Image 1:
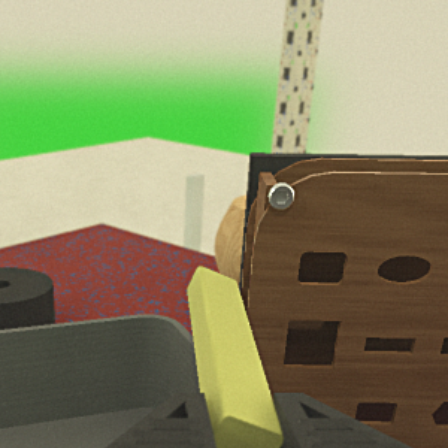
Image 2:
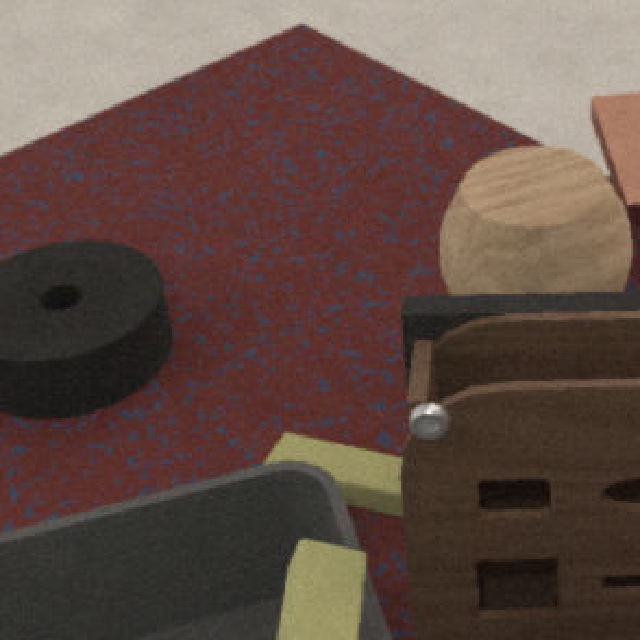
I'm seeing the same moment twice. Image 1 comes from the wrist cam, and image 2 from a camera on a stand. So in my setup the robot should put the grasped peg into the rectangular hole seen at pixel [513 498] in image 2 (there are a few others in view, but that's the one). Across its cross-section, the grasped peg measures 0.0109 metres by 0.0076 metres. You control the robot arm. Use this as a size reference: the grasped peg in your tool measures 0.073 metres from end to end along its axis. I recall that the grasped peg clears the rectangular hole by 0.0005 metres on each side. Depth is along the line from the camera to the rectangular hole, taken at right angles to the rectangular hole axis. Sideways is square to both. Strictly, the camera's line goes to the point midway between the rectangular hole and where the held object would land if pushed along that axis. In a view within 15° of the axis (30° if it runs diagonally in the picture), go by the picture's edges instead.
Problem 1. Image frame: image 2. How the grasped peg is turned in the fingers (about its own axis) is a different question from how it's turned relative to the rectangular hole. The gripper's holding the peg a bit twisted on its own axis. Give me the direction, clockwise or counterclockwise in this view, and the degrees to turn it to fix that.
Counterclockwise, 22.7°
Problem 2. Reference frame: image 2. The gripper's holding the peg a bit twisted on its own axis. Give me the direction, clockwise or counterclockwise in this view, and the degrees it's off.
Clockwise, 22.7°
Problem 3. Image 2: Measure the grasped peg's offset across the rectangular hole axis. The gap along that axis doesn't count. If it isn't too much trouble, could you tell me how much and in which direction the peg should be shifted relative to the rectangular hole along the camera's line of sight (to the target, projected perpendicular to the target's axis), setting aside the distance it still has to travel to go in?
5.3 mm toward the camera
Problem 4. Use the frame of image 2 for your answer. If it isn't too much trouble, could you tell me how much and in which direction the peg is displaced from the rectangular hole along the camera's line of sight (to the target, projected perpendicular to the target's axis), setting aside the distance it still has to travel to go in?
5.3 mm away from the camera
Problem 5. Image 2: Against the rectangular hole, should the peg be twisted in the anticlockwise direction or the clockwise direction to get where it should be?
anticlockwise
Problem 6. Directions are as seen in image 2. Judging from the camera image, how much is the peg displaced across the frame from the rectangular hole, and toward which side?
28.5 mm toward the left
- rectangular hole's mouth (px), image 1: (322, 268)
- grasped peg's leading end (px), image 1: (212, 287)
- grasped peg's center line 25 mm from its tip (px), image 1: (220, 327)
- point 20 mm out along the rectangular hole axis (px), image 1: (338, 296)
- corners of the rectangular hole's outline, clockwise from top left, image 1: (301, 251), (348, 252), (343, 285), (297, 284)
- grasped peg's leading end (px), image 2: (327, 561)
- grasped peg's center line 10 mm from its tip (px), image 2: (321, 611)
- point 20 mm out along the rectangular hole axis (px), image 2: (510, 593)
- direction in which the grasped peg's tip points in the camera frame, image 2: [-0.09, -0.53, 0.84]
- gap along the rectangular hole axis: 10.7 mm
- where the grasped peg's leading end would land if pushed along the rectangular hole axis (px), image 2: (335, 511)
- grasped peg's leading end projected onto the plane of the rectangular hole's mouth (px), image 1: (209, 272)
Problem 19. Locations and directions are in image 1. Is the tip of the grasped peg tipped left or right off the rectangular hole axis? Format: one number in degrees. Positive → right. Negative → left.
-0.8
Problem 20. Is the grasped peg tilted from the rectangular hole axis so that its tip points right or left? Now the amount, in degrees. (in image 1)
left, 0.8 deg
